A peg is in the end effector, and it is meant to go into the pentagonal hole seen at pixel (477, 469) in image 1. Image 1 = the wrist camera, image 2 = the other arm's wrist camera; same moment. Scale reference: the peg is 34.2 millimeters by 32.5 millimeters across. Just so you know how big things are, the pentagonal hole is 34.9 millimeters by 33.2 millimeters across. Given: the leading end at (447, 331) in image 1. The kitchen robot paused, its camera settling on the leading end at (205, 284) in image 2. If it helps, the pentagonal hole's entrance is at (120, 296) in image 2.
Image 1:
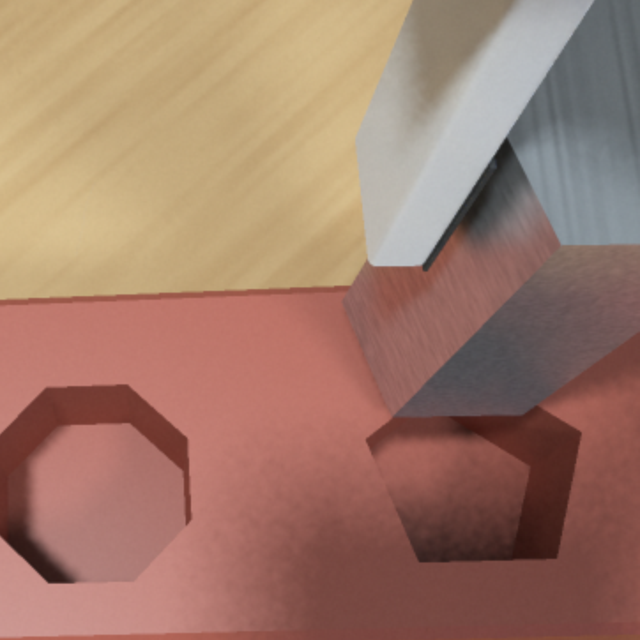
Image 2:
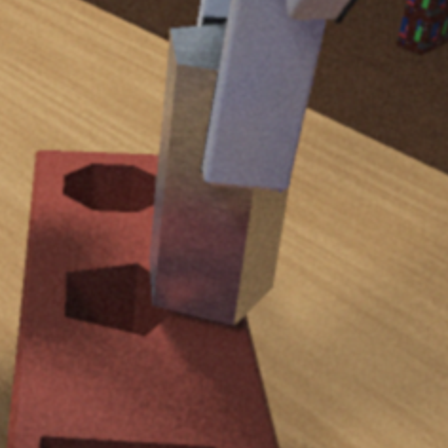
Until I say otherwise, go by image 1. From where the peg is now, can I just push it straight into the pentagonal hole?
Not yet. Tilt the peg's back end 3 degrees left, pivoting on its leading end. Shift the peg 4 mm right and 23 mm down in the image. Then slide it straight in.
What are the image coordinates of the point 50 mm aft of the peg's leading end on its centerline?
(569, 198)
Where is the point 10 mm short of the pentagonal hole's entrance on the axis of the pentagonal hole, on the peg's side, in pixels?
(494, 455)
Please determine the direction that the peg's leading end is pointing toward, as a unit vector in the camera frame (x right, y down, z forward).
[0.01, 0.28, 0.96]
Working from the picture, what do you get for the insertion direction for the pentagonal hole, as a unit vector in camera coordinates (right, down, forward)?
[0.06, 0.27, 0.96]
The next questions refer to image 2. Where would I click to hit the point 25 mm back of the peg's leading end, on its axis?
(215, 206)
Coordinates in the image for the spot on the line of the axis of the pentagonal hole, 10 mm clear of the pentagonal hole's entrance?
(122, 265)
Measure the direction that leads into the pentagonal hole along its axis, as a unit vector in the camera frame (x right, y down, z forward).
[0.00, 0.91, 0.42]
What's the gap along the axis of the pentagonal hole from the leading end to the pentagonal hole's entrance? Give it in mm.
3 mm
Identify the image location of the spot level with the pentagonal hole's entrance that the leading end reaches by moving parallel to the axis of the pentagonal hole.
(204, 294)
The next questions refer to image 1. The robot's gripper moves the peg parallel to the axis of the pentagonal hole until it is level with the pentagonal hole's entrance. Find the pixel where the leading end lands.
(442, 337)
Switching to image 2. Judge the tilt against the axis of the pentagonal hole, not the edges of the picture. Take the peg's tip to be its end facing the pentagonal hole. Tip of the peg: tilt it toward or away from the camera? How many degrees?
Toward, 3°
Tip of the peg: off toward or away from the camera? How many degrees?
Away, 3°
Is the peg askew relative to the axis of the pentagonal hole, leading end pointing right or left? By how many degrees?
0 degrees
